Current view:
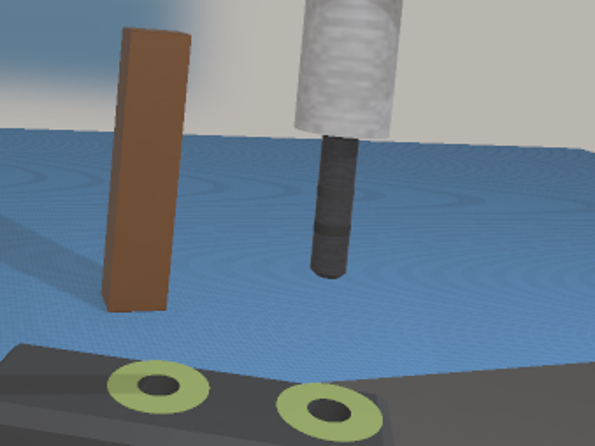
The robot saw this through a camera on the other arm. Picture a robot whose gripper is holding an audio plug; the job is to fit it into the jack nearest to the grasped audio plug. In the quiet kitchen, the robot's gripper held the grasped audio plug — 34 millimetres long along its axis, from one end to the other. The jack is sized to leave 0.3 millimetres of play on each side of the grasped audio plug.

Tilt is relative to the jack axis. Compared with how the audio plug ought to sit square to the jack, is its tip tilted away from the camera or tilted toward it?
Toward it
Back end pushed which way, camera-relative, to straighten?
Toward the camera.
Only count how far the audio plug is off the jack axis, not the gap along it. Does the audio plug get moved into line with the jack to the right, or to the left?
right
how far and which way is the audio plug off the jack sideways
1.3 mm left
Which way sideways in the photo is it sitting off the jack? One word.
left
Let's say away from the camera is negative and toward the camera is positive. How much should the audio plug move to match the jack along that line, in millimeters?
+5.2 mm
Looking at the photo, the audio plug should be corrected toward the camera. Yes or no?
Yes
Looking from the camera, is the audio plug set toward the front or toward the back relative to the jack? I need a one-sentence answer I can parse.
It is set toward the back.
